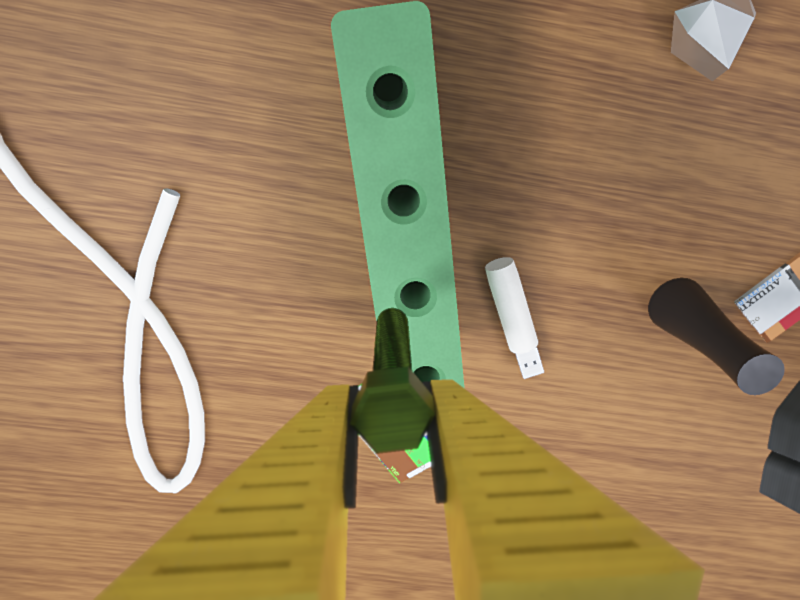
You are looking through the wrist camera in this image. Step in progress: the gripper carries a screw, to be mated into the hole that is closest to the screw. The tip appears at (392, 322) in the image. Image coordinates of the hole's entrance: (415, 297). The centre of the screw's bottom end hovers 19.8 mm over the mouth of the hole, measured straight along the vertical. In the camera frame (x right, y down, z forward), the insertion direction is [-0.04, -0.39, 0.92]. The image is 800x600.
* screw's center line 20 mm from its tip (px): (392, 353)
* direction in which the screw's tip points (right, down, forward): [-0.01, -0.30, 0.95]
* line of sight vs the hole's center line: 23°
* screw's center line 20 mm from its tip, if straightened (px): (394, 362)
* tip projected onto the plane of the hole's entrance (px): (390, 291)
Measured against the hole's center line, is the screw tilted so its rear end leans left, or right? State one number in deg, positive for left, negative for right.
1
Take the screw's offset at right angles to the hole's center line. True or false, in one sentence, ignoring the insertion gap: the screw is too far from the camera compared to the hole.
False, it is not too far from the camera.
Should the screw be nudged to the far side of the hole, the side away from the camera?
Yes
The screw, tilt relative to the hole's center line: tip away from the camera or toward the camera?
away
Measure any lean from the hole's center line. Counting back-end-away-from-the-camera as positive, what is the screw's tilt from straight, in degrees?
-6 degrees
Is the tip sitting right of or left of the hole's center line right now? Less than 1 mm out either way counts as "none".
left
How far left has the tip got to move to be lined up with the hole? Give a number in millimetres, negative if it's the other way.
-7
